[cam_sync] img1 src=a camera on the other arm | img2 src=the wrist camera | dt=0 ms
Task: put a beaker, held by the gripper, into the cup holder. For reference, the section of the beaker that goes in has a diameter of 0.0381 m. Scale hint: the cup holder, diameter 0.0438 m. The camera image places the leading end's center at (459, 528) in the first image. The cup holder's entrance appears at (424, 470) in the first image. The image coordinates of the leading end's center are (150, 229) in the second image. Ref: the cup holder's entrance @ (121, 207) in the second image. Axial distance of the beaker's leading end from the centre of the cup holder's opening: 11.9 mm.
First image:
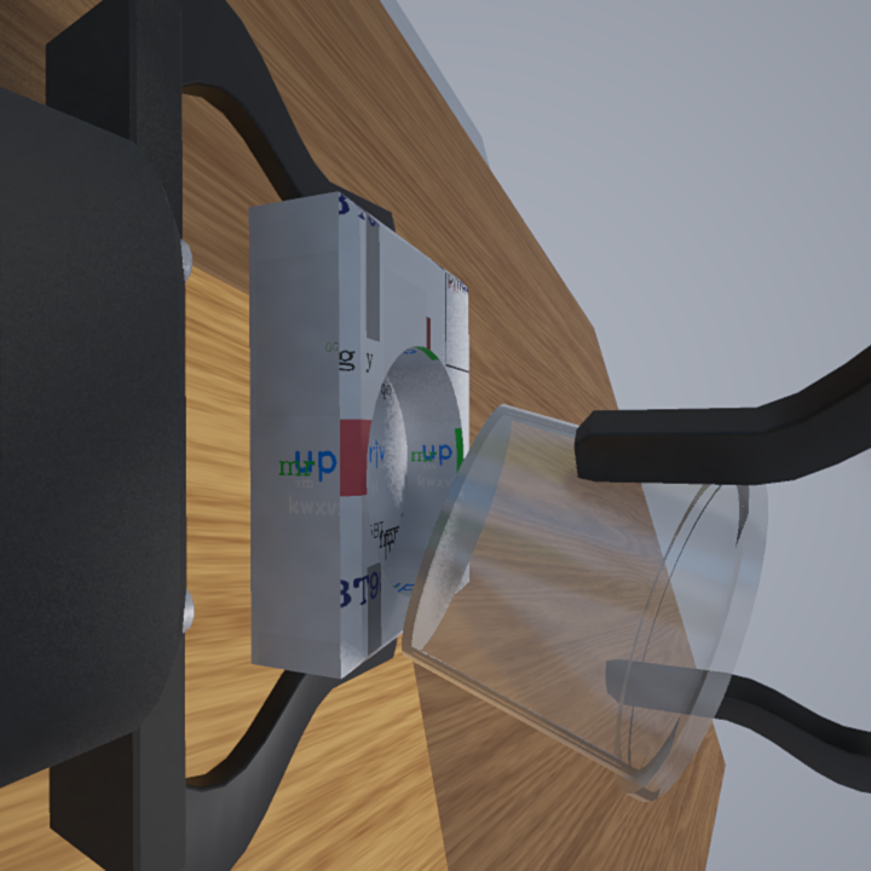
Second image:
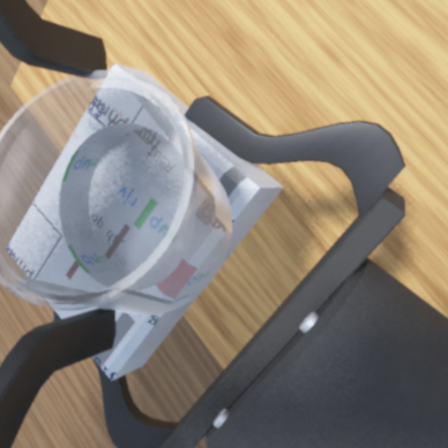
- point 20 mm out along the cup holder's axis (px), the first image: (537, 472)
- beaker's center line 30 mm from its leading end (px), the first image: (667, 613)
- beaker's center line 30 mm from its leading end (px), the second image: (83, 187)
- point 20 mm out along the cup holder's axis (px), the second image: (70, 210)
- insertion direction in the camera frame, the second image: [0.57, -0.02, 0.82]
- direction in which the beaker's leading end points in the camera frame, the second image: [0.42, 0.32, 0.85]
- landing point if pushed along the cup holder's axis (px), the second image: (177, 226)
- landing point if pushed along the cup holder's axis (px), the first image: (385, 524)
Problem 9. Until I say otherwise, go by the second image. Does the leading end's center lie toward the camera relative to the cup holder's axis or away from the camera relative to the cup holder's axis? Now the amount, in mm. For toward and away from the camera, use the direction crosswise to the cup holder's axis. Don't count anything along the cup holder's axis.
toward, 16.2 mm
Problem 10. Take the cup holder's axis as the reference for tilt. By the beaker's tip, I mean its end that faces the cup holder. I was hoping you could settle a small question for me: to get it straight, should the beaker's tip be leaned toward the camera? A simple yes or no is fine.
Yes
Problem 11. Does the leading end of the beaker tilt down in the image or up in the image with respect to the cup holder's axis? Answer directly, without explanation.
down
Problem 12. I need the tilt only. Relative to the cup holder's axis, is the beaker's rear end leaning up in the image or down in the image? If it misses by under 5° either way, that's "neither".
up
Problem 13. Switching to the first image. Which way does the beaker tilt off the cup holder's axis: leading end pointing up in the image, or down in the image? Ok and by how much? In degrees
up, 19.2°
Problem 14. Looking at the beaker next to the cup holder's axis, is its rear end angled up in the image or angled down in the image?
down
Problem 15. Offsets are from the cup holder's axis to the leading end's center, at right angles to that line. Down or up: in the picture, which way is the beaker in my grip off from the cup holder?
down
